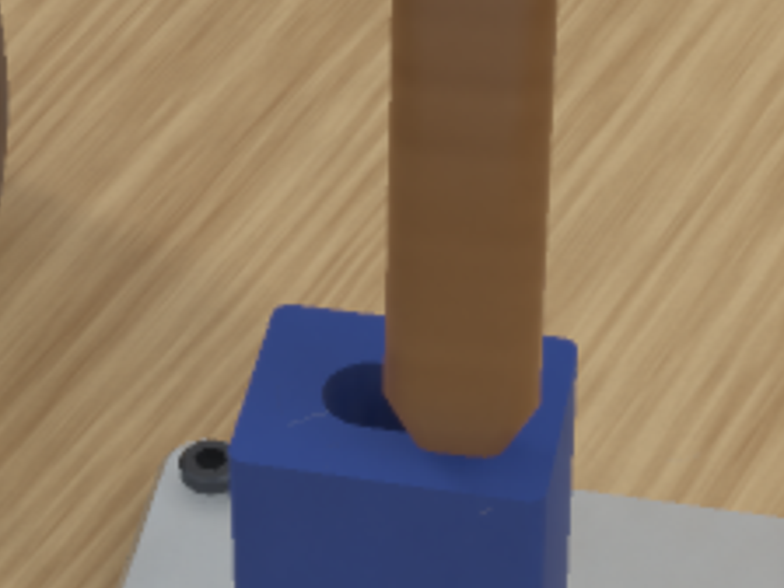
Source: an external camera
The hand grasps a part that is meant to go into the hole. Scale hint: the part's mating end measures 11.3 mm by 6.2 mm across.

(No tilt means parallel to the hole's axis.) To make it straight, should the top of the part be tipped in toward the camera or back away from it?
It should be tipped 12.1 degrees in toward the camera.

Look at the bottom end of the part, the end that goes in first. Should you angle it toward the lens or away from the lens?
away

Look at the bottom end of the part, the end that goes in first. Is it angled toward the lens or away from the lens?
toward

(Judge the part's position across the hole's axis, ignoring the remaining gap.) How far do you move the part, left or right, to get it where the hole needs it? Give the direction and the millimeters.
4 mm left

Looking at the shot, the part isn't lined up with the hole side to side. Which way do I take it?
Left

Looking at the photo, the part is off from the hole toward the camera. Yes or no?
Yes

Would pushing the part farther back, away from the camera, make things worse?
No
